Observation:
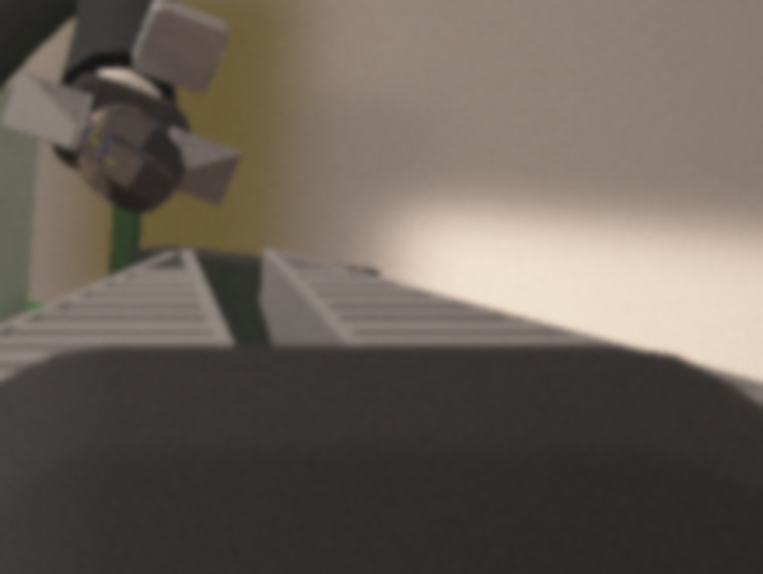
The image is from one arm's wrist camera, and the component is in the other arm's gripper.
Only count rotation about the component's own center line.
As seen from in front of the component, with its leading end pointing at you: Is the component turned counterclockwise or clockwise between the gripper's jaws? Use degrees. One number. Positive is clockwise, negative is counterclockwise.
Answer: 13.8
